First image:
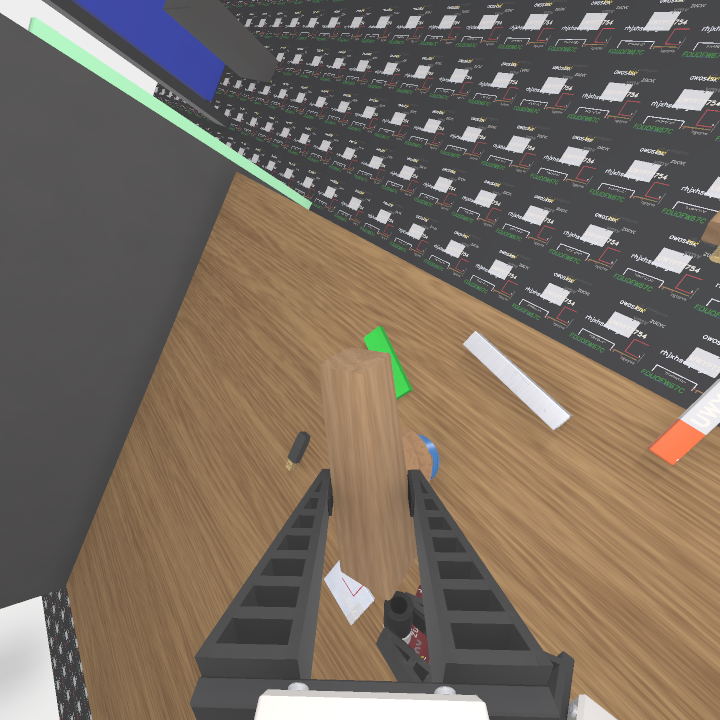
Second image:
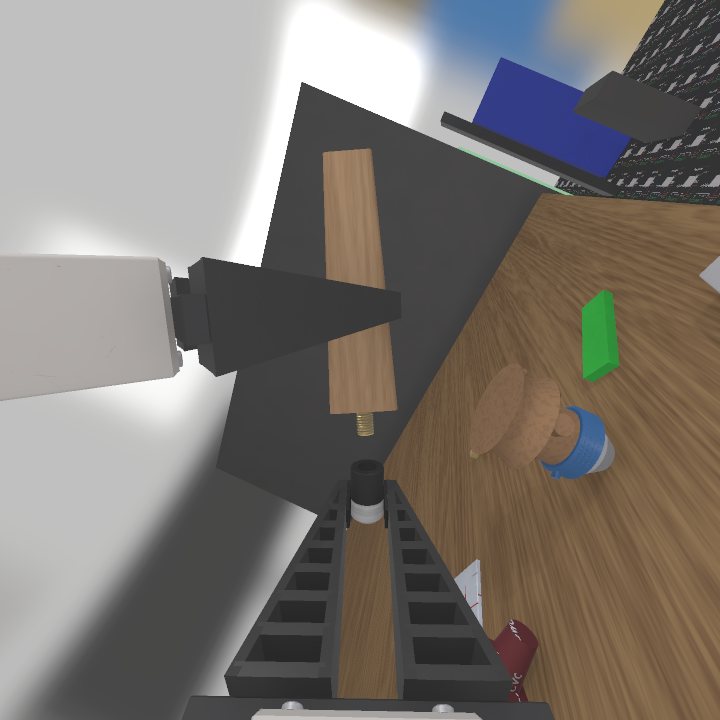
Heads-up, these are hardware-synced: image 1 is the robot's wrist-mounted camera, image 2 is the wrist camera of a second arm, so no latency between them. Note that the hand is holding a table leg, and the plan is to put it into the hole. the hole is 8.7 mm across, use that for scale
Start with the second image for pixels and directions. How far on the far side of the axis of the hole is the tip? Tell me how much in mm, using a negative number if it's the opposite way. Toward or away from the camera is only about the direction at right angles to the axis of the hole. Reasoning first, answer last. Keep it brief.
The second image: tip at (365,433), hole at (367,466)
The first image: tip at (381,579), hole at (398,604)
Let g be the gap along the axis, d the offset away from the second image's camera, and s the offset to the right in the second image
s ≈ -0.5 mm
In the second image it looks 14.5 mm out along the axis: 0.9 g + 0.44 d = 14.5
In the first image it looks -9.2 mm across the axis (right is positive): -0.89 d + 0.45 s = -9.2
Solving: g = 11.2 mm, d = 10.1 mm
=> 10.1
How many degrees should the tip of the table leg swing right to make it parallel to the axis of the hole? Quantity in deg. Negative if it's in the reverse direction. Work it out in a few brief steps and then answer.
Tip at (365,433)
50 mm back along its center line: (358,325)
If it were straight, that would be at (365,325)
The difference has a component of 6.9 px left
At about 2.24 px/mm, that's 6.9 / 2.24 = 3.1 mm
Its tail end leans asin(3.1 / 50) = 4° that way, so its tip points right
=> -4
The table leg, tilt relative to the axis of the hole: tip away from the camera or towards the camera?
towards
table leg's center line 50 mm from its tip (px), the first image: (372,503)
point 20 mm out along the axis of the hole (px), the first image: (400,577)
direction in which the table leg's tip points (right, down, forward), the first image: [0.11, 0.92, 0.38]
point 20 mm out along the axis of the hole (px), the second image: (367,422)
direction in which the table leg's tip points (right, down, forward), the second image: [0.06, 0.99, 0.08]
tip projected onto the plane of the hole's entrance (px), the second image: (365,456)
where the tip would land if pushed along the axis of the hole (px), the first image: (381,594)
